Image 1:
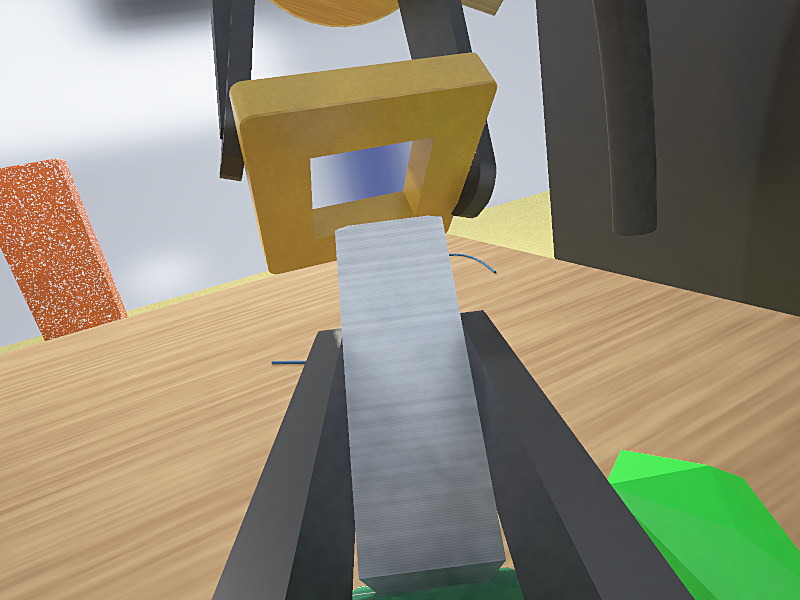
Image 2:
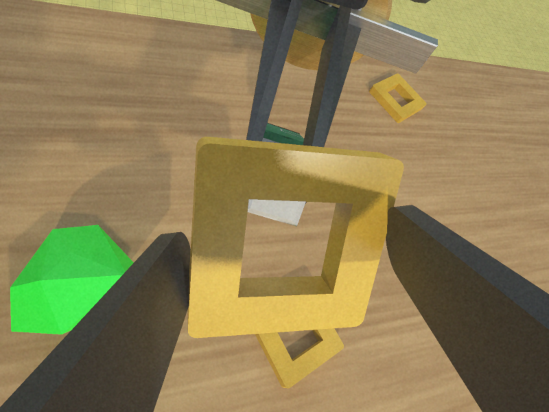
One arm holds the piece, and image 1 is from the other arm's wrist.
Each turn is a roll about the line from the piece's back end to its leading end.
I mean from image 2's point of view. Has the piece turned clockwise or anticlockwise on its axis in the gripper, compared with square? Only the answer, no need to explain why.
clockwise

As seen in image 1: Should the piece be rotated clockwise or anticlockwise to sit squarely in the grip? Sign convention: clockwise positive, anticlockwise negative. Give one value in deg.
+15
